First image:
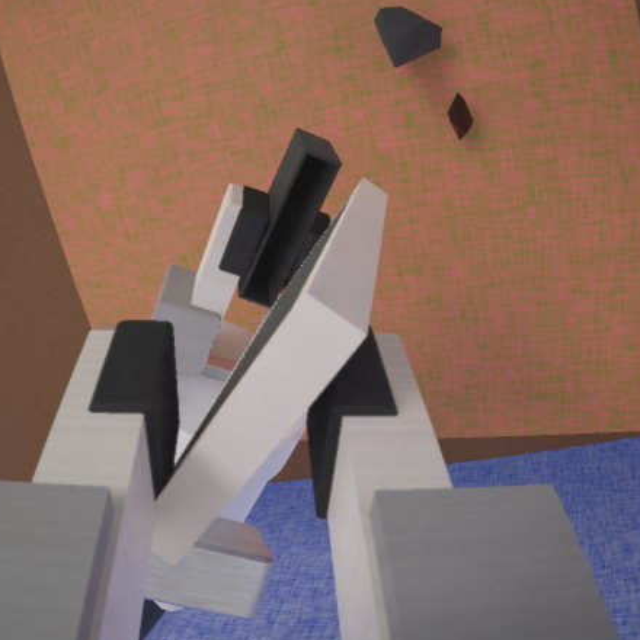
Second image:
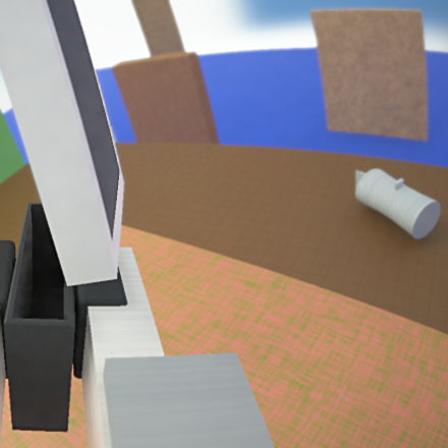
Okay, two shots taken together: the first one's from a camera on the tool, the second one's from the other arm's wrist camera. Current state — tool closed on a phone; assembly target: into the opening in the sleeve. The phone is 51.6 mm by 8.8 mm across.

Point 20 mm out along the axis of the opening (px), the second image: [45, 164]
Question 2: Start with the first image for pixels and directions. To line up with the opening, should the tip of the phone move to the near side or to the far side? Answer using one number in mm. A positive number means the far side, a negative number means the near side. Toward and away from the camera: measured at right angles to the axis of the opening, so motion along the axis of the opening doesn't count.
-6.7
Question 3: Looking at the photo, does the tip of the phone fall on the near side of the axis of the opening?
No
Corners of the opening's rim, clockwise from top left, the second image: [31, 204], [66, 204], [67, 319], [11, 318]
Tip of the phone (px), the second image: [102, 222]
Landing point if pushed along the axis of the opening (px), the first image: [325, 244]
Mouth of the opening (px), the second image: [45, 248]
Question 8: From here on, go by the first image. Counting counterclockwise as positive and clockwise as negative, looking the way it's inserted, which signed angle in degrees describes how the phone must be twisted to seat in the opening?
9°
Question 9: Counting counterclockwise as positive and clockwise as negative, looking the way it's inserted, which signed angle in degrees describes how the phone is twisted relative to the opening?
-9°
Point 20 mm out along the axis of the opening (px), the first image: [292, 258]
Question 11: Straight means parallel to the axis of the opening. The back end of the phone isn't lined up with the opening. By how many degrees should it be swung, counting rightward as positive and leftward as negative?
+11°
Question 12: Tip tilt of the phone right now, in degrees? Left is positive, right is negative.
-11°
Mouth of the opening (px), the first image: [287, 233]
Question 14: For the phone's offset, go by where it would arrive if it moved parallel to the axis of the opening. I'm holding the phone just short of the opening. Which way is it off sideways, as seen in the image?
Right.
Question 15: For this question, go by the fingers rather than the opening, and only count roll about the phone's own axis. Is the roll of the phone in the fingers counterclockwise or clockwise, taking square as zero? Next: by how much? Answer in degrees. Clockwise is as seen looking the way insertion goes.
31° clockwise
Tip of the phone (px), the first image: [328, 252]
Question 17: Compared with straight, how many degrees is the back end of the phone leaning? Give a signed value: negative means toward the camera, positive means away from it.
-12°
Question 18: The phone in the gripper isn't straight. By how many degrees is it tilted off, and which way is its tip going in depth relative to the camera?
12°, tip away from the camera
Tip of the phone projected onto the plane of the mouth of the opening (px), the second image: [100, 247]
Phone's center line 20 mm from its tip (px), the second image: [80, 137]
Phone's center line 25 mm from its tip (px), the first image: [317, 273]
